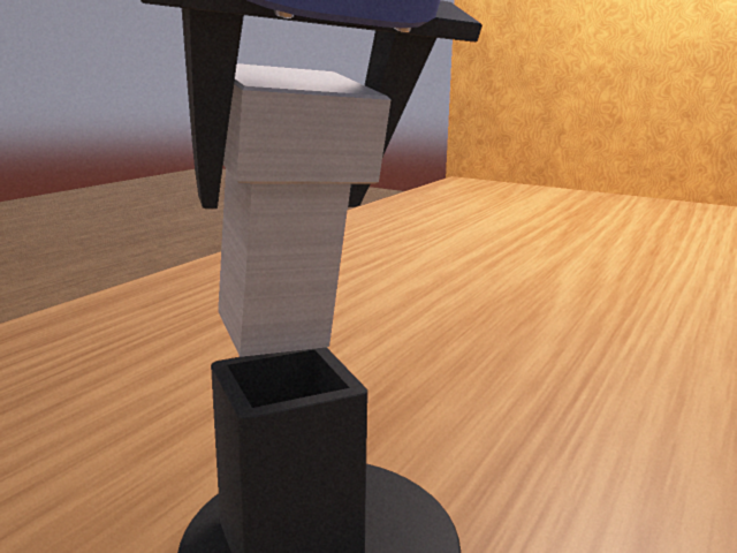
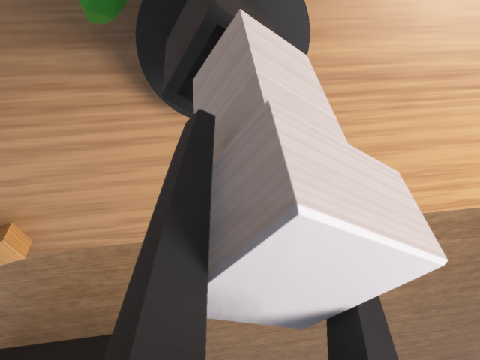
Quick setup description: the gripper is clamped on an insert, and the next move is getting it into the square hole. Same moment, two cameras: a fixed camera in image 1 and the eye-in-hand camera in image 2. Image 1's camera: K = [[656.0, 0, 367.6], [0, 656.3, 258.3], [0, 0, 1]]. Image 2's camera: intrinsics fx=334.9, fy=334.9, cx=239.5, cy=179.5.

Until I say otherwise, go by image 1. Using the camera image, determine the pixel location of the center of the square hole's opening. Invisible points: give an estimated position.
(286, 376)
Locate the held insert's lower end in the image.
(272, 328)
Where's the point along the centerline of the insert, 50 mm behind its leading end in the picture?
(283, 201)
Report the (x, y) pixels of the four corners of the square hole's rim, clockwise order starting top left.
(226, 364), (314, 349), (350, 387), (252, 408)
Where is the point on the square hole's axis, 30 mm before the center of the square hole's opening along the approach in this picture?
(284, 298)
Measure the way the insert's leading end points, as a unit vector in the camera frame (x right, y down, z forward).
[-0.14, 0.92, 0.38]
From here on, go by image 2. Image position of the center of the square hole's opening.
(230, 80)
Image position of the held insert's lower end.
(249, 68)
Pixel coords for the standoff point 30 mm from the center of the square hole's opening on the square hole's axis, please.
(239, 114)
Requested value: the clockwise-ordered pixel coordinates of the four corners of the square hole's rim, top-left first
(217, 23), (283, 67), (239, 126), (176, 93)
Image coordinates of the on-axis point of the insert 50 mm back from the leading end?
(270, 157)
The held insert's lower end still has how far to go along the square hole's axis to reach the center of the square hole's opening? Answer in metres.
0.0137 m
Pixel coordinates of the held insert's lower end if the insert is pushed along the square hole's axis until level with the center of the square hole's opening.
(244, 55)
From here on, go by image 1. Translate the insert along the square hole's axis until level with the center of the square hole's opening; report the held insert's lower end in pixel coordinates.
(273, 362)
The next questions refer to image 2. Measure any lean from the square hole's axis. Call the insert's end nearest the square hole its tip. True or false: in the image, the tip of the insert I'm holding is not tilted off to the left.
True
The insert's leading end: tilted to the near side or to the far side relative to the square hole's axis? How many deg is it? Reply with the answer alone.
Near side, 8.1°
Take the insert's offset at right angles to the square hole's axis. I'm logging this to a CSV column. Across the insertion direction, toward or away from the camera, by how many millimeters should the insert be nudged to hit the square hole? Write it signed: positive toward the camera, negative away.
-8.6
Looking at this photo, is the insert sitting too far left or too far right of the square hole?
It's sitting too far right.
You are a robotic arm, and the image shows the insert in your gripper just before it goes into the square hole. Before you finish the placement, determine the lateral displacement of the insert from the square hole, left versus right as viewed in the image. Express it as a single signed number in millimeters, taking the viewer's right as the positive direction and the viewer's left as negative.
+9.5 mm
